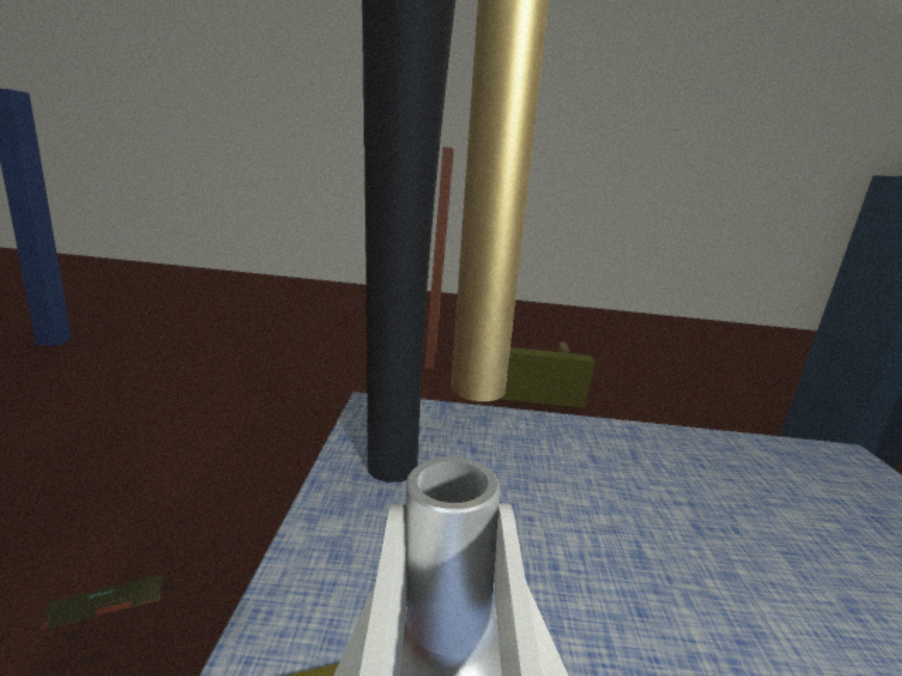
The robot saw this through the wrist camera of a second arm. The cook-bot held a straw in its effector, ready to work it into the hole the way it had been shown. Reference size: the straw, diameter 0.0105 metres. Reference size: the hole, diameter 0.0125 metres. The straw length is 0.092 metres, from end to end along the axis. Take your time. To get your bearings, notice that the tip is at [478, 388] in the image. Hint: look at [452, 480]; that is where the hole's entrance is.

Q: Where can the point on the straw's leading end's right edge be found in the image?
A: [505, 390]
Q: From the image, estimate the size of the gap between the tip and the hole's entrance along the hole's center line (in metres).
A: 0.0126 m
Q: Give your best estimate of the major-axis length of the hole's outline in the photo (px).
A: 70 px
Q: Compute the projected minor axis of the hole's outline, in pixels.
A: 41 px
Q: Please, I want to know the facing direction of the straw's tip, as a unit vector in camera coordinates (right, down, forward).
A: [-0.06, 0.94, 0.34]
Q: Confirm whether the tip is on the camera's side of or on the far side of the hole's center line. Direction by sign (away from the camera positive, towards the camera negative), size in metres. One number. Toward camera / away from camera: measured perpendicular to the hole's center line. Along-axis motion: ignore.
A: 0.0120
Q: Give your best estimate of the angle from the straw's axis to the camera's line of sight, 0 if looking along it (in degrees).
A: 65°
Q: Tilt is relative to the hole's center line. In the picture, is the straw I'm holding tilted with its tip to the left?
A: Yes
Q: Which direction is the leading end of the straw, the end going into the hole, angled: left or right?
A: left
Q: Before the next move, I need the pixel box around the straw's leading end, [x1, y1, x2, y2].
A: [451, 377, 505, 401]
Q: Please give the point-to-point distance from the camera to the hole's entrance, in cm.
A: 9.0 cm
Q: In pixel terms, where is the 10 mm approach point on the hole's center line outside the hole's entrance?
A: [454, 430]
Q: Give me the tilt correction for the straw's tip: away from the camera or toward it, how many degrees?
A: Toward the camera, 2°
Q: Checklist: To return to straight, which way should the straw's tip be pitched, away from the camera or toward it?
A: The tip should be pitched 2° toward the camera.
